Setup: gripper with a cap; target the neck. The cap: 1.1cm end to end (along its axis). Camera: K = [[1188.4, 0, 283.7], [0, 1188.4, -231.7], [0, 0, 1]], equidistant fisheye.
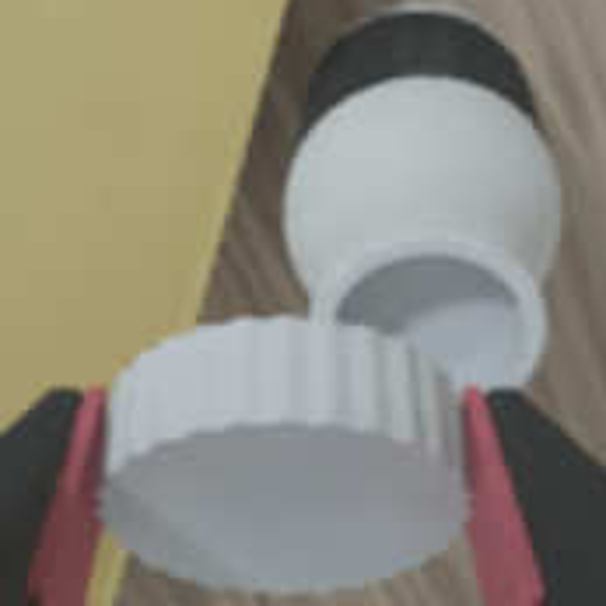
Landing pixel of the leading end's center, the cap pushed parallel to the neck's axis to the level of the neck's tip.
(306, 285)

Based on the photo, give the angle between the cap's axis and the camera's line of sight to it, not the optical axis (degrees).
56.2°

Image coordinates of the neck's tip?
(428, 337)

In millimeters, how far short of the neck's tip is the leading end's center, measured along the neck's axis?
28 mm

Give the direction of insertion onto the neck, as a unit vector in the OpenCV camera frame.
[0.09, -0.08, 0.99]

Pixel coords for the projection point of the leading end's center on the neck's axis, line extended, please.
(432, 480)

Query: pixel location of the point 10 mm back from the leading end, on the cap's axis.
(284, 507)

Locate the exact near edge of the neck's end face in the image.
(435, 238)

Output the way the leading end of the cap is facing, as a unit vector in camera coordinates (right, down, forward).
[0.00, -0.42, 0.91]

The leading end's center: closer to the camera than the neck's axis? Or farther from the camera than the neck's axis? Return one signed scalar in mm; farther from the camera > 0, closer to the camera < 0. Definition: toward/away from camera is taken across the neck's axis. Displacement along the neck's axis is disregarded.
-7

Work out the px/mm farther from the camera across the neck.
6.9

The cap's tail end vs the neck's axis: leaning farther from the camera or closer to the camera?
Farther

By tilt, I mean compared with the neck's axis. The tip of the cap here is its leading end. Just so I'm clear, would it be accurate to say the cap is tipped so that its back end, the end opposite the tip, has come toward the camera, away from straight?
No
